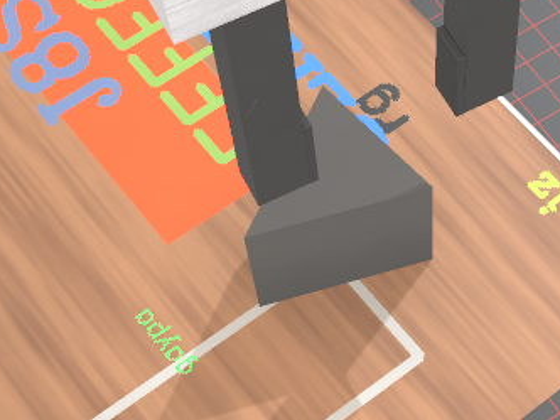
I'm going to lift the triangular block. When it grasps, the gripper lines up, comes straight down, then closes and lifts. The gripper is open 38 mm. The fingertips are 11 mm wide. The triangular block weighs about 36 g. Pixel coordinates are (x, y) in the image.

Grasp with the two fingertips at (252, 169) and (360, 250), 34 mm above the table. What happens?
It's held firmly, and lifts cleanly.
